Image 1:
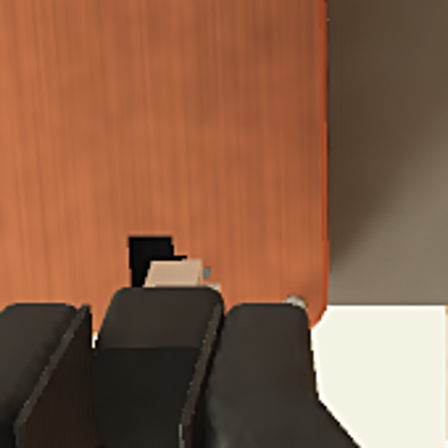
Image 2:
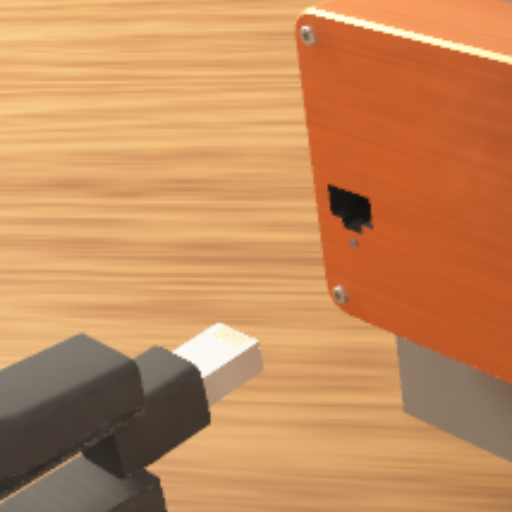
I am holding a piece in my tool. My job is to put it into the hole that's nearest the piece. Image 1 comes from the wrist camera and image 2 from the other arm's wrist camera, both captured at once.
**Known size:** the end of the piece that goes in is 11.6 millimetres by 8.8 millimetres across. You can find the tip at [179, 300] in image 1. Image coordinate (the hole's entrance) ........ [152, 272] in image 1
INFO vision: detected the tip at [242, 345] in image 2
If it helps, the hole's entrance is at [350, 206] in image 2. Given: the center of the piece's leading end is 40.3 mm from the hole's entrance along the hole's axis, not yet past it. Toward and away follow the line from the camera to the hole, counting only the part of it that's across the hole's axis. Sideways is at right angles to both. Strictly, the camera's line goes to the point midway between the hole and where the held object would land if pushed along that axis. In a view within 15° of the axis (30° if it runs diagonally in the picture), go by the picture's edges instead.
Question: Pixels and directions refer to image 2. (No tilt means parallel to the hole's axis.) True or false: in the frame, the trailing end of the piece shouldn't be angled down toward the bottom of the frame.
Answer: True

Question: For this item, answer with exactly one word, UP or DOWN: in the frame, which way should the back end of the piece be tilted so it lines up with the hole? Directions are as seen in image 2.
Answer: UP

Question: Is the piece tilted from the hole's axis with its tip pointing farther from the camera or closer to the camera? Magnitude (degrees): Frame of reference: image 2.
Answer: 1.4° closer

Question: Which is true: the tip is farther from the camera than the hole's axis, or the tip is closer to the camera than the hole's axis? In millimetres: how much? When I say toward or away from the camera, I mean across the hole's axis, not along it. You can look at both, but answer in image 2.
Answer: 1.4 mm closer

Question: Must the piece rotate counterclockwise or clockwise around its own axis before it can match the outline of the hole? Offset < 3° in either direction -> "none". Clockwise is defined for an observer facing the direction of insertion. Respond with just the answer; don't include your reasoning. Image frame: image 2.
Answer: none

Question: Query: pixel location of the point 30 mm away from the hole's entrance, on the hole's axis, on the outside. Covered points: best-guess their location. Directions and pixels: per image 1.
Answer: [123, 336]

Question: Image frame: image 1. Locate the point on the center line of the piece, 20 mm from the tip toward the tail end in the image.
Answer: [166, 353]

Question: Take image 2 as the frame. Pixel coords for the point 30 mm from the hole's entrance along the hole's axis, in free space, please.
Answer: [243, 265]

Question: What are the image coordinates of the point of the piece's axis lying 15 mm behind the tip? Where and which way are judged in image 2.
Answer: [183, 383]

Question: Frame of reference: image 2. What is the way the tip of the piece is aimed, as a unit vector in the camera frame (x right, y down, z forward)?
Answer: [0.70, -0.43, 0.57]

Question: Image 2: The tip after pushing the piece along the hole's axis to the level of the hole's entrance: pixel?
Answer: [385, 259]

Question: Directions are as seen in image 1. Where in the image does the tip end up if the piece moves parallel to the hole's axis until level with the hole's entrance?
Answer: [210, 220]
